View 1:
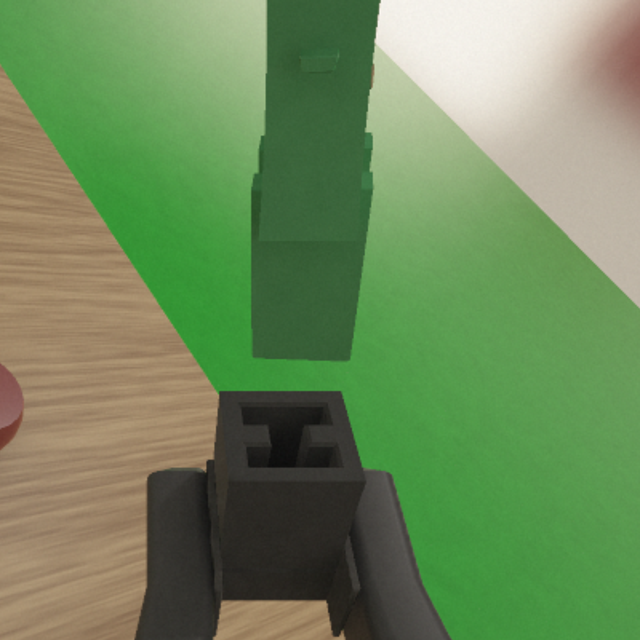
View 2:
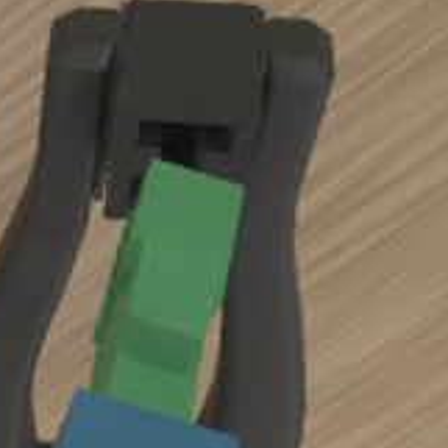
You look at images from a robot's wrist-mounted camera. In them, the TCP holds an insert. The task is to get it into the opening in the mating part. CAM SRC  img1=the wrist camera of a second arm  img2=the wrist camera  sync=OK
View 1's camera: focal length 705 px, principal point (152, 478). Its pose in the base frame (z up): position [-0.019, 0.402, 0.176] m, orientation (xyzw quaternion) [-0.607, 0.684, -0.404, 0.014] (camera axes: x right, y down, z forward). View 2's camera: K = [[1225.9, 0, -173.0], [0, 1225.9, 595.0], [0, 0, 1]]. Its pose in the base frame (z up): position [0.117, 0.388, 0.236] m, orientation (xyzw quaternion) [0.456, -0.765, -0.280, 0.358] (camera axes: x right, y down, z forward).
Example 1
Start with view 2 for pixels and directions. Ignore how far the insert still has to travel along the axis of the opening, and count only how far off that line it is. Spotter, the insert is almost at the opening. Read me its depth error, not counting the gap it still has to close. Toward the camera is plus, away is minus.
+2.5 mm
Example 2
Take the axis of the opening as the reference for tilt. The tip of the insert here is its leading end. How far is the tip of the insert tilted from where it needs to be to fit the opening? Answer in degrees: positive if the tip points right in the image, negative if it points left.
+7°
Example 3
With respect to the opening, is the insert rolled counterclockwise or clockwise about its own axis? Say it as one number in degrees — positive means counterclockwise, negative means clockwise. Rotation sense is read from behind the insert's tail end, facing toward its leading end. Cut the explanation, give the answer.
-11
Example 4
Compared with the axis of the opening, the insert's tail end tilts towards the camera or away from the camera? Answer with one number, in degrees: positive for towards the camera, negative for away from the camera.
-2
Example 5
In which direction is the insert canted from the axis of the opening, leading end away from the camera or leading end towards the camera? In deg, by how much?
2 deg towards
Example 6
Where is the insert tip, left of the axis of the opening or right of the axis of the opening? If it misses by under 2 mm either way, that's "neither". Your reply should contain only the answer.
neither
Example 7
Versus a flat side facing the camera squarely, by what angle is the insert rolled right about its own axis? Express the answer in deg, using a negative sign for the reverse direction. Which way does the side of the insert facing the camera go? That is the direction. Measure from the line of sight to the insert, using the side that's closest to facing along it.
10
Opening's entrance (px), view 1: (288, 433)
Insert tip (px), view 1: (302, 330)
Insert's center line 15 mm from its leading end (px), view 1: (311, 190)
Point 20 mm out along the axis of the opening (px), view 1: (320, 274)
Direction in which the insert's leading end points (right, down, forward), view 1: [0.11, 0.63, 0.76]
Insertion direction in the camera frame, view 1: [0.00, 0.67, 0.74]
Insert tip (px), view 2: (181, 208)
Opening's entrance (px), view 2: (178, 166)
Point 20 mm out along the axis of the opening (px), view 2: (174, 277)
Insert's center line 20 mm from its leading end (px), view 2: (150, 338)
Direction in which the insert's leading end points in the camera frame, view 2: [0.30, -0.78, 0.55]
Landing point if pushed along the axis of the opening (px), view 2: (183, 144)
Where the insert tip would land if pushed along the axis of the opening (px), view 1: (286, 417)
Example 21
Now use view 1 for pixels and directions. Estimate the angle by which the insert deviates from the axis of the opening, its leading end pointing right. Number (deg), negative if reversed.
6
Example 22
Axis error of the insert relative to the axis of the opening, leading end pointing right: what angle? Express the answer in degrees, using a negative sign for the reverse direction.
6
